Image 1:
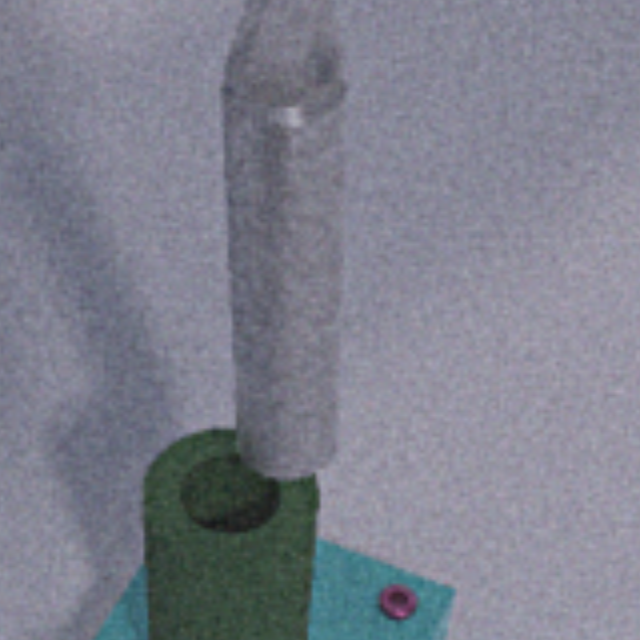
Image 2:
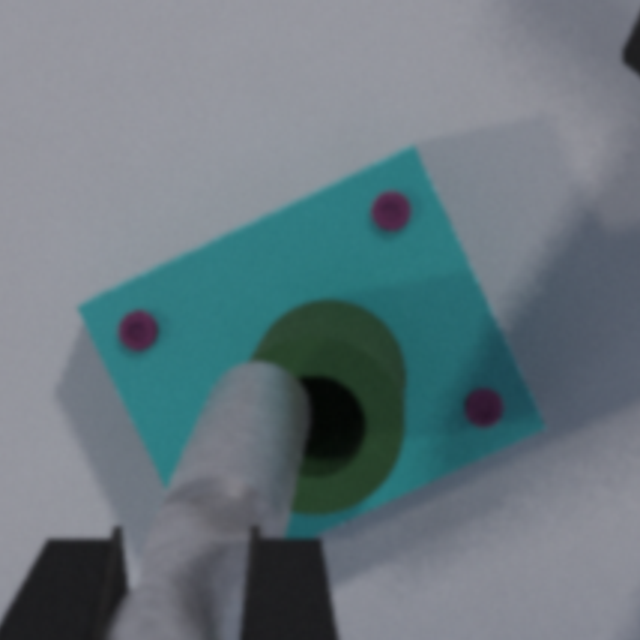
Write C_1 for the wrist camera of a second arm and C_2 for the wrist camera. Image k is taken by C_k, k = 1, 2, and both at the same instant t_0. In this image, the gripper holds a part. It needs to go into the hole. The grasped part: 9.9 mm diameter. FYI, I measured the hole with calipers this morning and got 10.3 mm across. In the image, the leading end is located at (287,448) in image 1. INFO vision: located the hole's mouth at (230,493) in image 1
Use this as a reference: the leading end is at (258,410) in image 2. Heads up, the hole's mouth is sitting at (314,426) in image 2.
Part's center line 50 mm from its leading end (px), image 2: (203,579)
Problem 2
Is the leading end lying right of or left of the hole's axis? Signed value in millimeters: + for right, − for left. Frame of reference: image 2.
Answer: -5.1
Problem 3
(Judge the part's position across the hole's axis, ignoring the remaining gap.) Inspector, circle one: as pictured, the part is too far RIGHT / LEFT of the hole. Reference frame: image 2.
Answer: Left
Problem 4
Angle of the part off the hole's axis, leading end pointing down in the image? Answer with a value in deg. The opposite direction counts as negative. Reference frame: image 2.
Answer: -4
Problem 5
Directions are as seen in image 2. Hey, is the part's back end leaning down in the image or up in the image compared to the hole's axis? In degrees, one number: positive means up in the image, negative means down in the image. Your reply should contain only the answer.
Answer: -4
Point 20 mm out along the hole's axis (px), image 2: (303,466)
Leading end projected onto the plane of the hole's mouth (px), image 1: (285,483)
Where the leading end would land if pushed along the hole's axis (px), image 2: (263,401)
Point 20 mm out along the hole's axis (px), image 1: (233,353)
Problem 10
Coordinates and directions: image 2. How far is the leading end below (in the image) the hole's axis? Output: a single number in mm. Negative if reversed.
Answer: -2.5
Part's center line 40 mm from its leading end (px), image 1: (284,96)
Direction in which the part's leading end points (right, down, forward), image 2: [0.00, -0.19, 0.98]
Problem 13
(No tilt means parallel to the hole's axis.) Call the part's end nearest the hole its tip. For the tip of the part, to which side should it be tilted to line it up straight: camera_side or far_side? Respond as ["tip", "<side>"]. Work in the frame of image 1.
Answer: ["tip", "far_side"]
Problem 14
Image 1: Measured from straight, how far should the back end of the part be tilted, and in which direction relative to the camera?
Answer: 3°, toward the camera
